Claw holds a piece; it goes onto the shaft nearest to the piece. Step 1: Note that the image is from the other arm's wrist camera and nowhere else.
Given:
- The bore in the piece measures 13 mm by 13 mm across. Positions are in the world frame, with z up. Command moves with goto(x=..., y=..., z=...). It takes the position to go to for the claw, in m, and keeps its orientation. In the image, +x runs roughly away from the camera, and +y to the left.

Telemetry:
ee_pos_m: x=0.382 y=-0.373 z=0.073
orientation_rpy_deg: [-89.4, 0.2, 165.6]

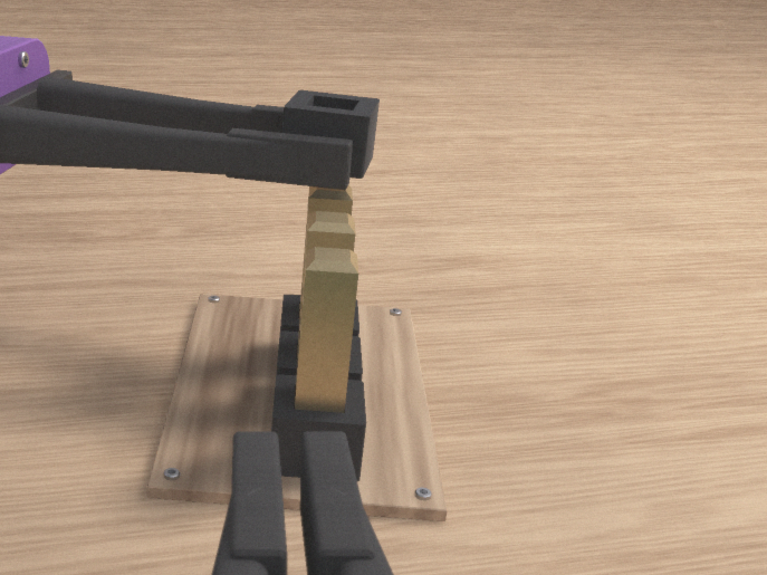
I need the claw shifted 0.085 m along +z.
goto(x=0.382, y=-0.373, z=0.158)

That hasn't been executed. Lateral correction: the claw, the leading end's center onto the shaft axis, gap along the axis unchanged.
goto(x=0.384, y=-0.375, z=0.073)
